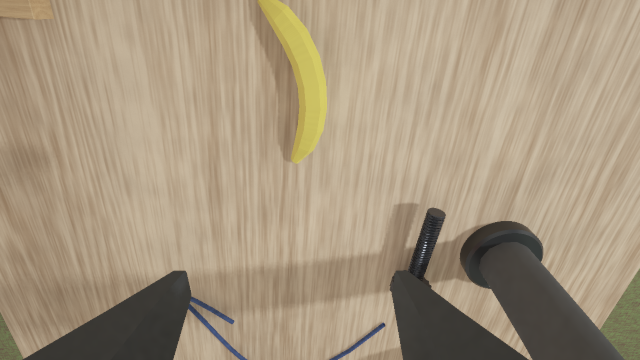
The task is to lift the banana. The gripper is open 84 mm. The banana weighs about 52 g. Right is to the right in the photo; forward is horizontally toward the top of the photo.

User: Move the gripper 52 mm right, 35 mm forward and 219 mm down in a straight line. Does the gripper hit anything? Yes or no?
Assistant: Yes
